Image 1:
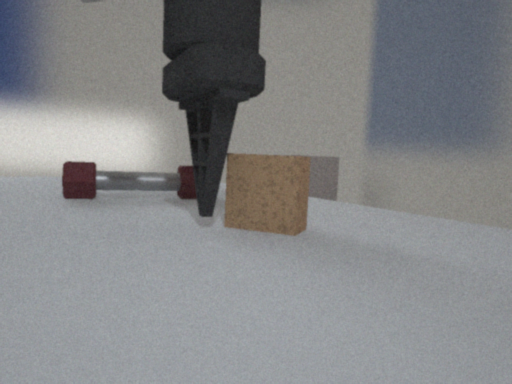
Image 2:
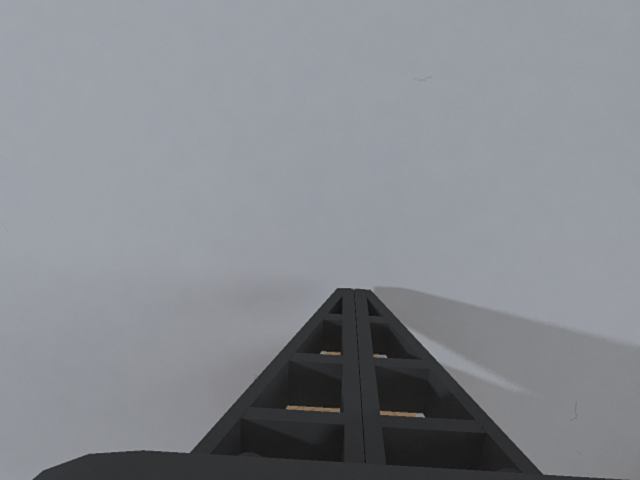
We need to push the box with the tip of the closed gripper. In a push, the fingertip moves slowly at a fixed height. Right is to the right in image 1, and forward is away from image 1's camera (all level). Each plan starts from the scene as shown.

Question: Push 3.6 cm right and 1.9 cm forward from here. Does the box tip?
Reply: No.

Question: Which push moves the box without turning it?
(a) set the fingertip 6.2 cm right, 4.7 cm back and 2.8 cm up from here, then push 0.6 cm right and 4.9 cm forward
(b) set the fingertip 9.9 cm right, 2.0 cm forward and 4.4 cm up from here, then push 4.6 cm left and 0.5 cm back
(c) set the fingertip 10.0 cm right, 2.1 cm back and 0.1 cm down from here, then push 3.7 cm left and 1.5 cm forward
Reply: (b)

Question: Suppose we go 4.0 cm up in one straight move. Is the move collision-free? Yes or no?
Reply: Yes

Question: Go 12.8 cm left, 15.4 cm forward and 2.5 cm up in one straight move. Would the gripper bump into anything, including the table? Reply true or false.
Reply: false
